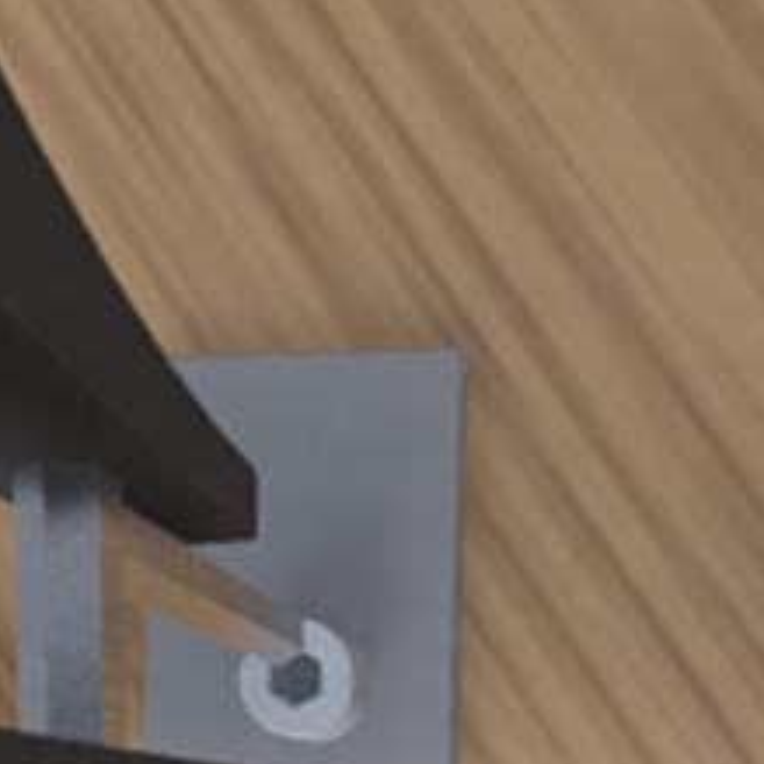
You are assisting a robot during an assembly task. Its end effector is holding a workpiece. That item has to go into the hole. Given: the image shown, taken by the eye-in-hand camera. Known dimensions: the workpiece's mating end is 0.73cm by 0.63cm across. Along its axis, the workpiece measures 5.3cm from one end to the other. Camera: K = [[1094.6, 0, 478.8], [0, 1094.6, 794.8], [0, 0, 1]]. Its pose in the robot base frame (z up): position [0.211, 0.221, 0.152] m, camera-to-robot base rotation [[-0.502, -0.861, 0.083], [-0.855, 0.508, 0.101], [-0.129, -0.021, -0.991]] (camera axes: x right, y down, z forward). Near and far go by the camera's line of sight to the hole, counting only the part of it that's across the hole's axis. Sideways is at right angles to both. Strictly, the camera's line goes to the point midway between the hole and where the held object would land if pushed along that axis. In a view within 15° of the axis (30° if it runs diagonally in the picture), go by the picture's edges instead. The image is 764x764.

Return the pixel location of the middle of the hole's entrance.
(295, 676)
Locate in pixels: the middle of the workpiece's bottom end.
(279, 636)
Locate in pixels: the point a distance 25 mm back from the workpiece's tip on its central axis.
(196, 593)
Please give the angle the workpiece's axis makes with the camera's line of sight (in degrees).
20
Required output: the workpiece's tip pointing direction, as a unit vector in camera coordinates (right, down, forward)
[0.13, 0.02, 0.99]
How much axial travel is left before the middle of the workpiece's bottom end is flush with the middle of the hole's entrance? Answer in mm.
15.7 mm
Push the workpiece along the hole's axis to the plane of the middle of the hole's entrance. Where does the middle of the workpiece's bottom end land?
(316, 656)
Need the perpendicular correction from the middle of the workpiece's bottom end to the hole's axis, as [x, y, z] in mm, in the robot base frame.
[-0.9, 3.7, 0.0]
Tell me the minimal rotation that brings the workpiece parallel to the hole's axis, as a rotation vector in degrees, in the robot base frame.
[0, 0, 0]
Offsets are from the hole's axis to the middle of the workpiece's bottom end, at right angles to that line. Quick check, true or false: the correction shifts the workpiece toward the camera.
False
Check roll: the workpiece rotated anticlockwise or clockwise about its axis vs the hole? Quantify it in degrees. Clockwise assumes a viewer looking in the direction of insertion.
3° anticlockwise
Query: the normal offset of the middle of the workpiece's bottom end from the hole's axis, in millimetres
3.8
